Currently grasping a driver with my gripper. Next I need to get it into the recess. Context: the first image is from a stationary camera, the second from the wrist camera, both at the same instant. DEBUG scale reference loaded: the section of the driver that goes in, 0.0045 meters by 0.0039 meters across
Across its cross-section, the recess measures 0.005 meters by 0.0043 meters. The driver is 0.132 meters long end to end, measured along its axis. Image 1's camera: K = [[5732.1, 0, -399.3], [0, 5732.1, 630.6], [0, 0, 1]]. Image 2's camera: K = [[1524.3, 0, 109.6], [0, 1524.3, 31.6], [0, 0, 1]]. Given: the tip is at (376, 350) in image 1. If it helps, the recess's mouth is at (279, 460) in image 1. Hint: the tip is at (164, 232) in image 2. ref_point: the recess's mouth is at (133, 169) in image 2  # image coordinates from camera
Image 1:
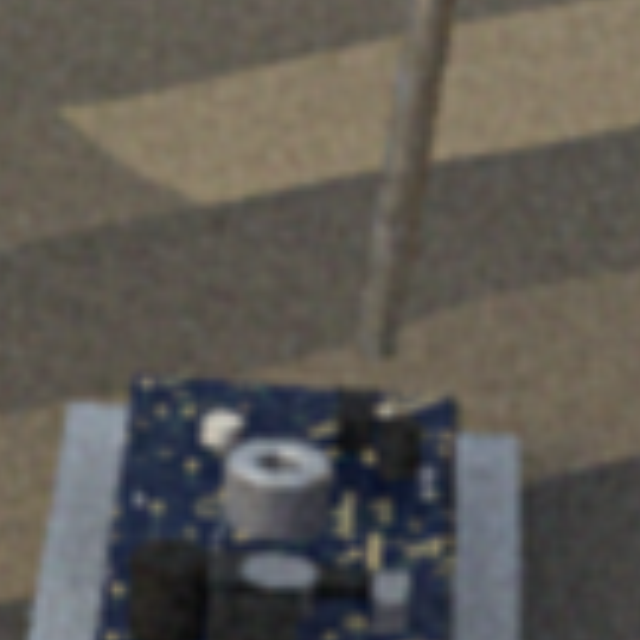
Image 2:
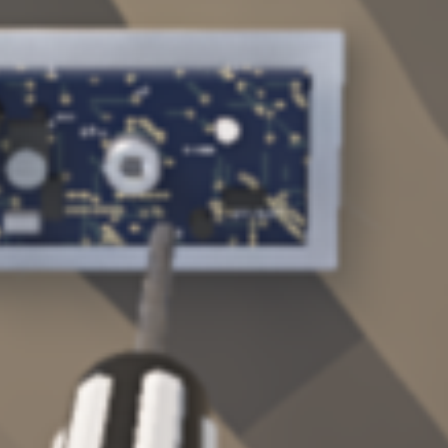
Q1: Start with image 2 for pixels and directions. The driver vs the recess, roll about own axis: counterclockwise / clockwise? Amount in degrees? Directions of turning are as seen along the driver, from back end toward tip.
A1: Unclear from this view: somewhere between 16° clockwise and 25° counterclockwise. A closer look or another angle would help.

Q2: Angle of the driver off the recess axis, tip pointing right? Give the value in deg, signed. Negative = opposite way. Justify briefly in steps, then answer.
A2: Tip at (164, 232)
50 mm back along its center line: (147, 364)
If it were straight, that would be at (175, 347)
The difference has a component of 29.8 px left
At about 6.68 px/mm, that's 29.8 / 6.68 = 4.5 mm
Its back end leans asin(4.5 / 50) = 5° that way, so its tip points right
Answer: +5

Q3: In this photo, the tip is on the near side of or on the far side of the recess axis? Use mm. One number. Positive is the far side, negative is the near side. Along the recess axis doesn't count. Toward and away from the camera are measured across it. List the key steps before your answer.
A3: Image 2: tip at (164, 232), recess at (133, 169)
Image 1: tip at (376, 350), recess at (279, 460)
Let g be the gap along the axis, d the offset away from image 2's camera, and s the offset to the right in image 2
s ≈ 4.8 mm
In image 2 it looks 11.7 mm out along the axis: 0.3 g + 0.95 d - 0.03 s = 11.7
In image 1 it looks 11.7 mm out along the axis: 0.91 g + 0.03 d + 0.42 s = 11.7
Solving: g = 10.3 mm, d = 9.2 mm
Answer: +9.2

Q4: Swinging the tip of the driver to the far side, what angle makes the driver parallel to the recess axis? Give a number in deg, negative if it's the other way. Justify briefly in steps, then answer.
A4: Tip at (164, 232)
50 mm back along its center line: (147, 364)
If it were straight, that would be at (175, 347)
The difference has a component of 16.4 px to the far side
At about 6.22 px/mm, that's 16.4 / 6.22 = 2.6 mm
Its back end leans asin(2.6 / 50) = 3° that way, so its tip points to the near side
Answer: +3

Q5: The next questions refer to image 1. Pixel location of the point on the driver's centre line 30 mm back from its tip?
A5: (419, 80)

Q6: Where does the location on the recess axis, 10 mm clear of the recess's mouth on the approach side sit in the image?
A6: (286, 368)

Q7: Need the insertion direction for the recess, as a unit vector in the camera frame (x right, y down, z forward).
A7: [-0.02, 0.89, 0.45]

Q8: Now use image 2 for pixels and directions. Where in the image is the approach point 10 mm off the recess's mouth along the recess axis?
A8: (134, 185)

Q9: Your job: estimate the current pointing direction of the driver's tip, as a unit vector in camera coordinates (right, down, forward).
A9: [0.08, -0.27, 0.96]

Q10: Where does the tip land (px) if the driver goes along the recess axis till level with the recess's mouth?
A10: (162, 213)

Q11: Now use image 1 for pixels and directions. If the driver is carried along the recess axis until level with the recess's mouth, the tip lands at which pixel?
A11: (368, 444)

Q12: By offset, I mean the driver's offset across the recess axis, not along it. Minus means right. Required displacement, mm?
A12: 8.7 mm
